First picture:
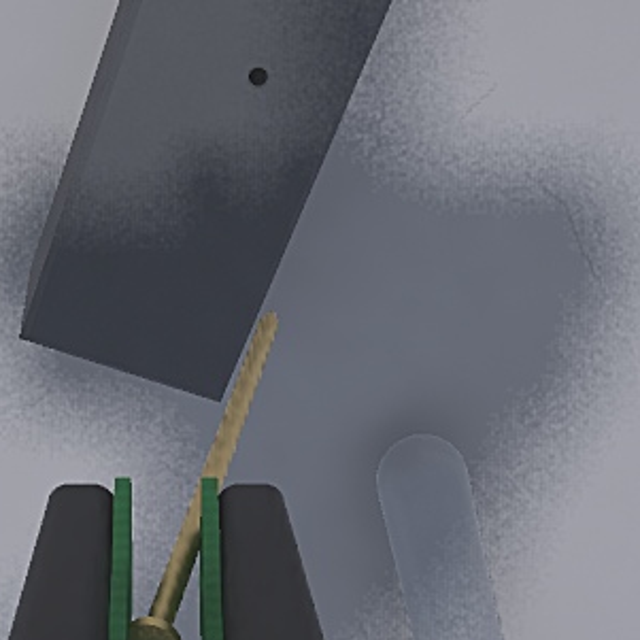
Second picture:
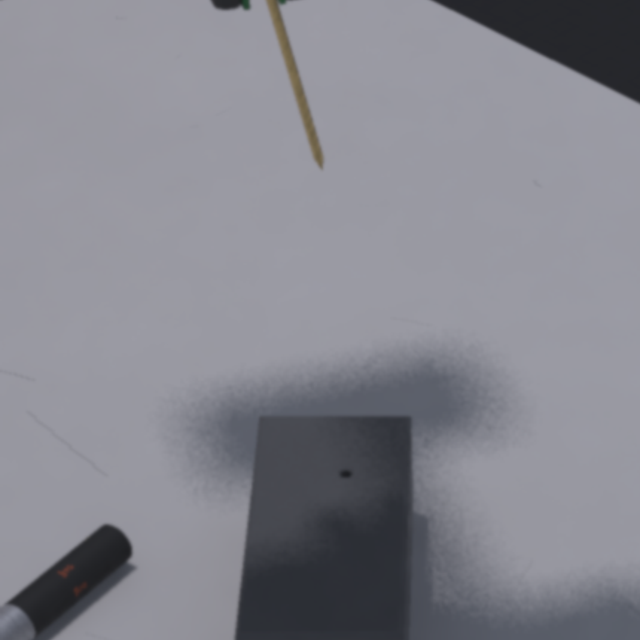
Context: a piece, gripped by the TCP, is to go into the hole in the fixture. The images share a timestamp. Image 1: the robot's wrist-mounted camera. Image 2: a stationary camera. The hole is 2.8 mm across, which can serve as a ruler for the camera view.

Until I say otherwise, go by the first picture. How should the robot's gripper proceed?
Swing the piece's tail end 12° to the right and 2° further from the camera, pivoting on its tip. Shift the piece 2.1 mm to the right and 1.2 mm further from the camera. Then guide it straight in.
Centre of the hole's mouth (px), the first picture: [258, 77]
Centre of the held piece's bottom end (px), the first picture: [273, 312]
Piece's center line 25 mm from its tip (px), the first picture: [233, 420]
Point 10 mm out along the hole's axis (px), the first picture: [261, 99]
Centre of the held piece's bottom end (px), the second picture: [322, 169]
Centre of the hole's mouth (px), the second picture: [345, 473]
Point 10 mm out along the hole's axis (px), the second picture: [344, 439]
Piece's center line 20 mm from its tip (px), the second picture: [299, 93]
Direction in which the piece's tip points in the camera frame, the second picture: [0.13, 0.73, 0.67]
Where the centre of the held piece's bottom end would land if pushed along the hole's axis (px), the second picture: [335, 473]
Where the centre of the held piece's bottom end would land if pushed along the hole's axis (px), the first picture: [243, 72]
